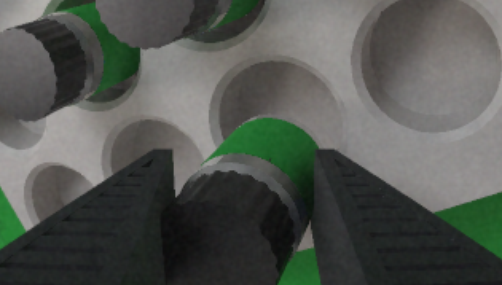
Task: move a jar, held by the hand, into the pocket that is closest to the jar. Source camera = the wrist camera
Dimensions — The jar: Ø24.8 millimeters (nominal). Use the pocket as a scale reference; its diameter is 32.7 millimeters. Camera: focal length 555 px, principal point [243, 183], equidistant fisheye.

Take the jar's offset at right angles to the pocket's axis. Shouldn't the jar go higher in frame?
Yes
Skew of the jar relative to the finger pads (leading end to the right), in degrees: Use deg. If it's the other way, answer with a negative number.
18
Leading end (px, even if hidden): [278, 161]
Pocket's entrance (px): [276, 126]
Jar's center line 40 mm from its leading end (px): [219, 250]
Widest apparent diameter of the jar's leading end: 88 px
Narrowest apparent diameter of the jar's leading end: 78 px
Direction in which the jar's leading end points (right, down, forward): [0.31, -0.42, 0.85]
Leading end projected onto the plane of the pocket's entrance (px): [288, 148]
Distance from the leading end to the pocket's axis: 6 mm
